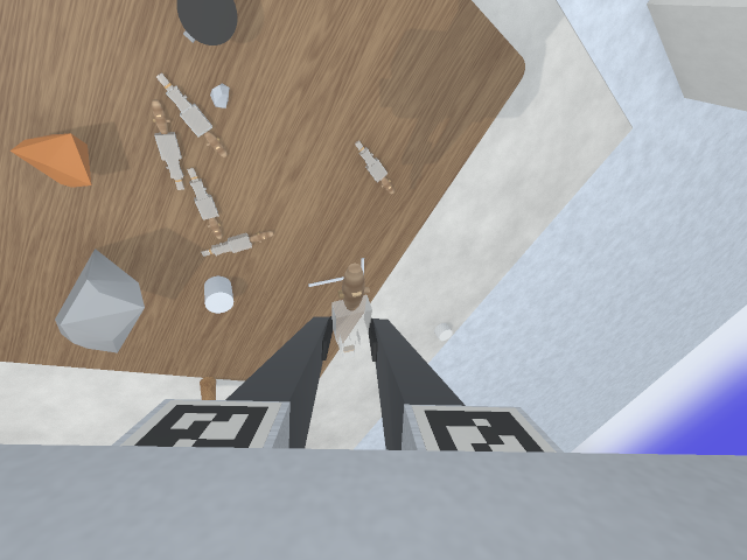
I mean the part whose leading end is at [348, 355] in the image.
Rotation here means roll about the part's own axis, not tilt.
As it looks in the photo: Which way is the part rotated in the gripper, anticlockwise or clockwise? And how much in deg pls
Anticlockwise, 17°

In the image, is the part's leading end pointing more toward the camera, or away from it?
Away
